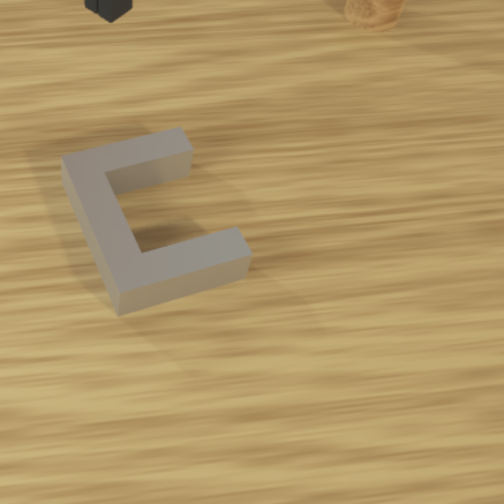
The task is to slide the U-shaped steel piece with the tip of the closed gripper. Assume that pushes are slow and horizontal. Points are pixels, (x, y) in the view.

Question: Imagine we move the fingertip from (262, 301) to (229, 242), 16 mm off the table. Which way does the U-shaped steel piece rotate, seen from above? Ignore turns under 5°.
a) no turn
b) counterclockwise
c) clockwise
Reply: b
